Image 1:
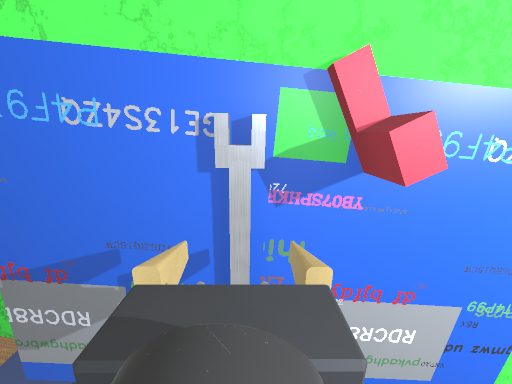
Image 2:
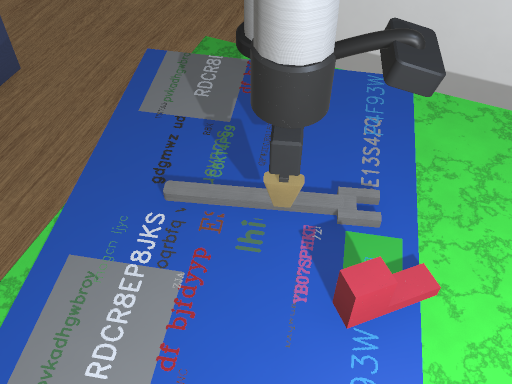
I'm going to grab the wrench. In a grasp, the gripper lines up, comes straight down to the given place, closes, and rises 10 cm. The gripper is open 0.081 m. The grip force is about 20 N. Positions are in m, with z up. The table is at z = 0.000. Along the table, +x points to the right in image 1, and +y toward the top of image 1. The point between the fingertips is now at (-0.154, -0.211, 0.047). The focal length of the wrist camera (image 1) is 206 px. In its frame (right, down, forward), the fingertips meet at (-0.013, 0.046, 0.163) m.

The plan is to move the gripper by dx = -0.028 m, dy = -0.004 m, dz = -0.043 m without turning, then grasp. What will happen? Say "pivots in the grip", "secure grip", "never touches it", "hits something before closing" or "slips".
secure grip

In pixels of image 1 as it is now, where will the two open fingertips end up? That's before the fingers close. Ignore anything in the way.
(173, 230) and (254, 231)

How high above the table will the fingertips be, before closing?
0.004 m
